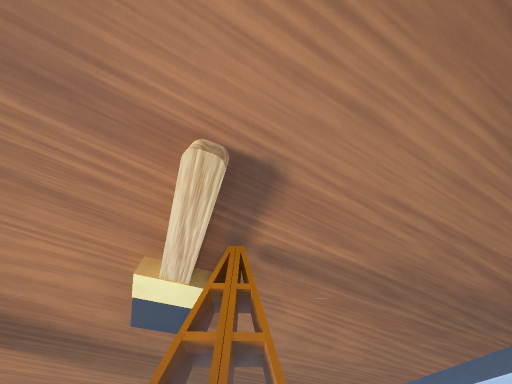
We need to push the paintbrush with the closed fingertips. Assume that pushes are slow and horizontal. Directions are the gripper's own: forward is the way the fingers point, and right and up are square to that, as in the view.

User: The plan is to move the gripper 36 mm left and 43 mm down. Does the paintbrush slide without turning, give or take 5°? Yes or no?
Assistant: No

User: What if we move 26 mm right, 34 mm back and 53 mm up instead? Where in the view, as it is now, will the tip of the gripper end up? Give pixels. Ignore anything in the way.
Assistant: (310, 227)

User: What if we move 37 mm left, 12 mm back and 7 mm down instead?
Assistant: (167, 282)
